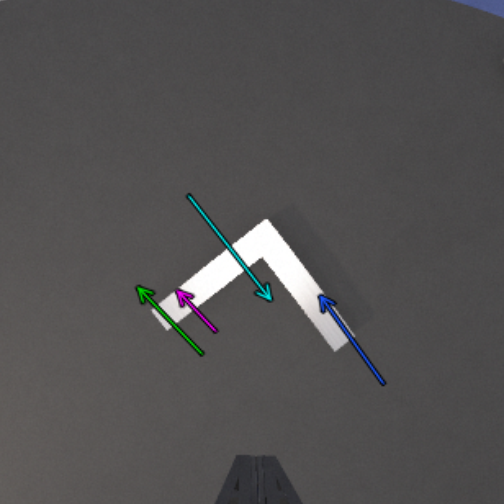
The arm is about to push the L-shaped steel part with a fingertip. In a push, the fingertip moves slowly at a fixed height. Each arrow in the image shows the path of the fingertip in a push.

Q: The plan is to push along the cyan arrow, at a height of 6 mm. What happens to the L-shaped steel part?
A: It slides along with almost no turn.
